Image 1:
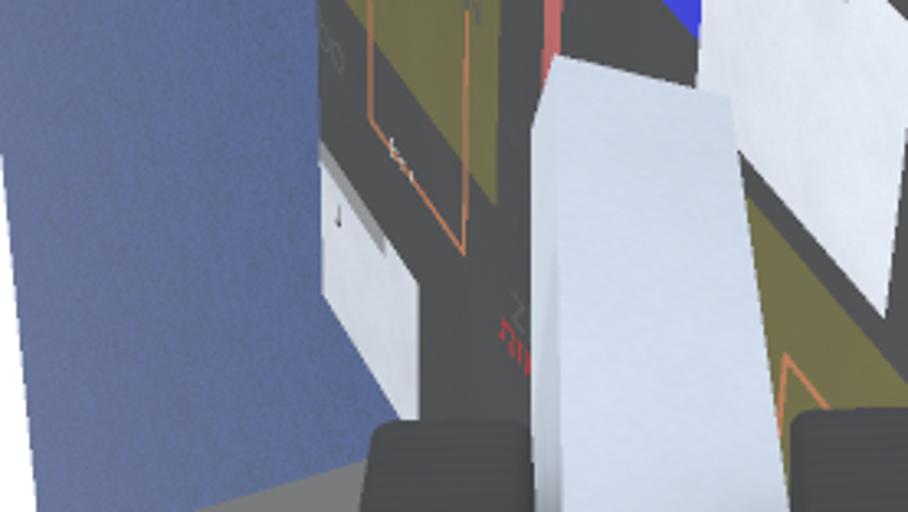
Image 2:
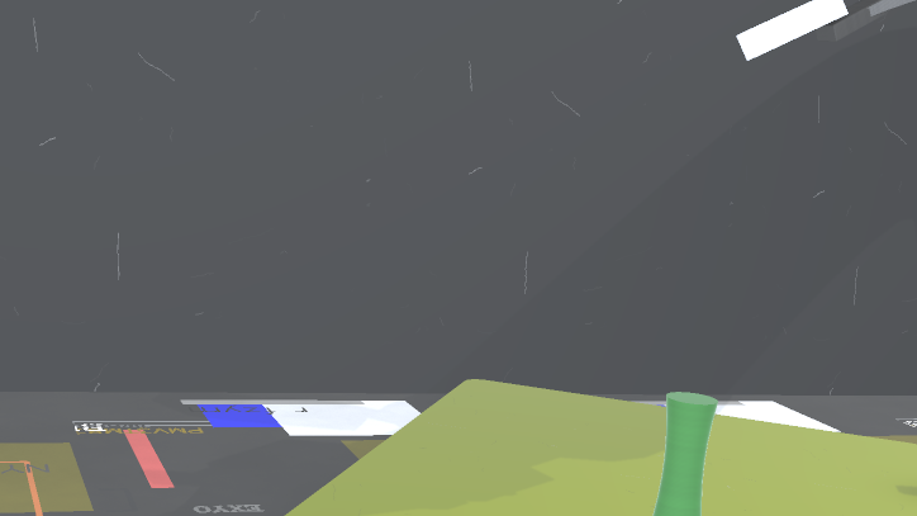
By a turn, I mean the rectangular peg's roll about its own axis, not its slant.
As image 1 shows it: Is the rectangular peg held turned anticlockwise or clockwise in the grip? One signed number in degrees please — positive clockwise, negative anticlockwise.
+18.2

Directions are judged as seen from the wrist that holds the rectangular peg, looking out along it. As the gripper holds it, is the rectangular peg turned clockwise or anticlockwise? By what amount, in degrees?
clockwise, 18.2°
